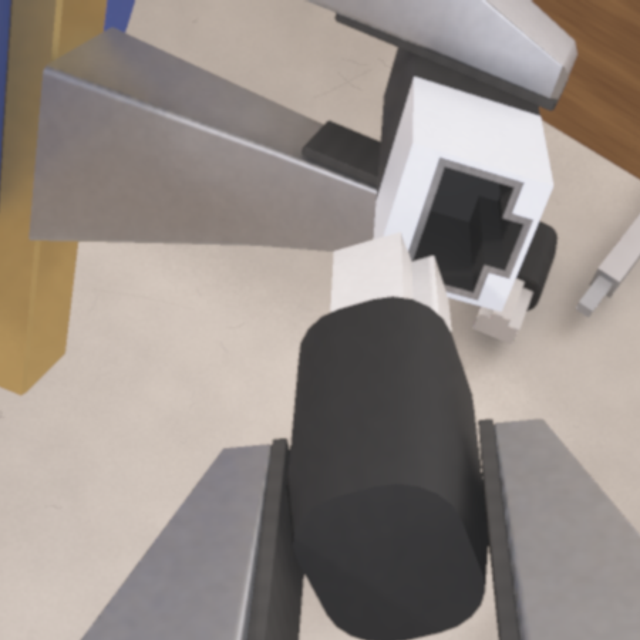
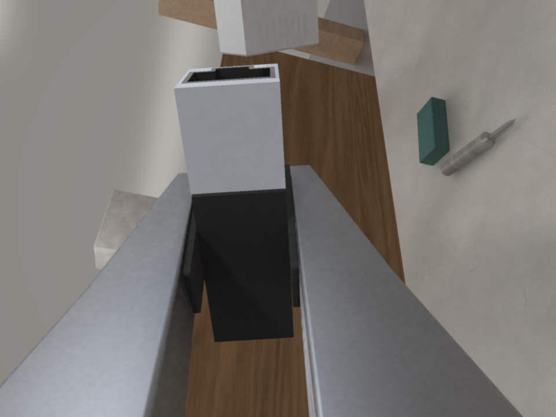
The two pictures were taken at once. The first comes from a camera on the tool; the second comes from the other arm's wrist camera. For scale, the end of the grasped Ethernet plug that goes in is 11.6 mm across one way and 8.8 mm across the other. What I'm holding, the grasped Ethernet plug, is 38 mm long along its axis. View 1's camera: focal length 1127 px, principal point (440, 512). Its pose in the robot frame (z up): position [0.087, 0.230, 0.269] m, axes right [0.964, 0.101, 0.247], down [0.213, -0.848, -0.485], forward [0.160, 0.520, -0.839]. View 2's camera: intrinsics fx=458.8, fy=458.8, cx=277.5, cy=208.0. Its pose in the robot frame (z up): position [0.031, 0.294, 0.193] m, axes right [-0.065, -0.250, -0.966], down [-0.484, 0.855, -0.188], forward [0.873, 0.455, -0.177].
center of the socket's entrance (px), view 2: (230, 74)
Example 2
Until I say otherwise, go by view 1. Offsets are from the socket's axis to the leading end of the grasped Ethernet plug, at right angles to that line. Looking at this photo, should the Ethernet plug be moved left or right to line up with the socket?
It should be moved right.
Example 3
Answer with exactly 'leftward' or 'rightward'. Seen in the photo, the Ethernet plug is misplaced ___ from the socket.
leftward
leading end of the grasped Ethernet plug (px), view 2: (270, 49)
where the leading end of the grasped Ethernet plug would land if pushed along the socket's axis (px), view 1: (387, 270)
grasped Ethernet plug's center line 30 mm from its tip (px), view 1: (390, 492)
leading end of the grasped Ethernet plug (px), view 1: (386, 292)
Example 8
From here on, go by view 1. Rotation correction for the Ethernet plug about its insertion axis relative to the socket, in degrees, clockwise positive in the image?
+34
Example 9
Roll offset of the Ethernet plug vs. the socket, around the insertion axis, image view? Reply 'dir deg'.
ccw 34
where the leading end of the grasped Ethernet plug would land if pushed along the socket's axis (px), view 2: (272, 79)
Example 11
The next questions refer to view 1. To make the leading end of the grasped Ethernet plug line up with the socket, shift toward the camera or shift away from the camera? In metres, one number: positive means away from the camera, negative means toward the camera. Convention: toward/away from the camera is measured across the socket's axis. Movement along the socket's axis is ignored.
-0.0043
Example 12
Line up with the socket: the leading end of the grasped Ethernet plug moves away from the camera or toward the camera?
toward
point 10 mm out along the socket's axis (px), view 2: (222, 1)
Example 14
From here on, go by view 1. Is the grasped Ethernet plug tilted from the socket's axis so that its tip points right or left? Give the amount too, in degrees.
left, 2 degrees
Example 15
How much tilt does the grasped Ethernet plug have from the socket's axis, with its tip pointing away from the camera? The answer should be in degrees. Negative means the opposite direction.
1
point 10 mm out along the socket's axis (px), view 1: (462, 285)
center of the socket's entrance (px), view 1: (459, 232)
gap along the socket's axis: 0.0041 m
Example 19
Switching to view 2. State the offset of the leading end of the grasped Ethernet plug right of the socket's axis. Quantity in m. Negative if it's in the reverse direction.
0.0059
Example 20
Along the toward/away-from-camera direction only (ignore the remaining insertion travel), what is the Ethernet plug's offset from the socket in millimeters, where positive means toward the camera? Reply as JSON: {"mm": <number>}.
{"mm": 5.8}
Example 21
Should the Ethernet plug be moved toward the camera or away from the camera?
away from the camera
